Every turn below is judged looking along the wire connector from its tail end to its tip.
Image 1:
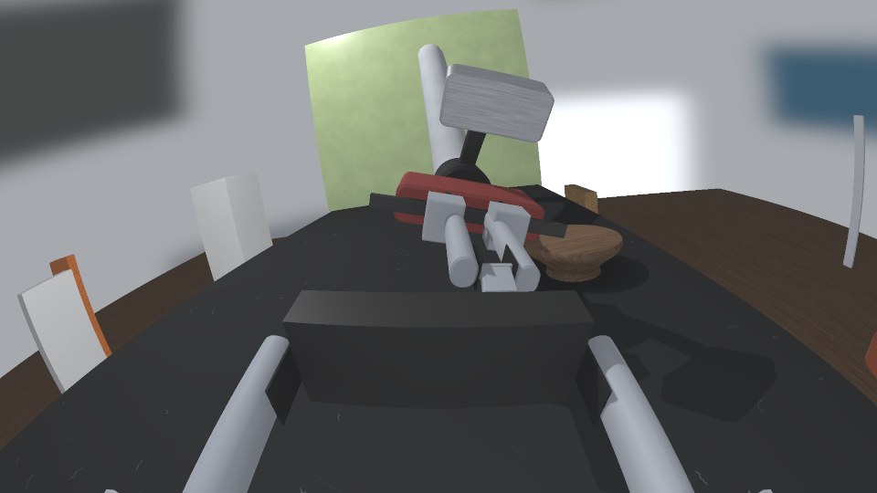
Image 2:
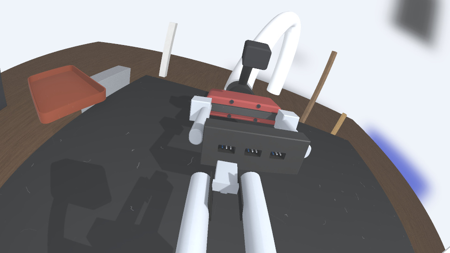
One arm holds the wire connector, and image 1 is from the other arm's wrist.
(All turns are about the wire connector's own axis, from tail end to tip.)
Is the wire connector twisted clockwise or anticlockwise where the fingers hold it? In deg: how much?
Clockwise, 11°
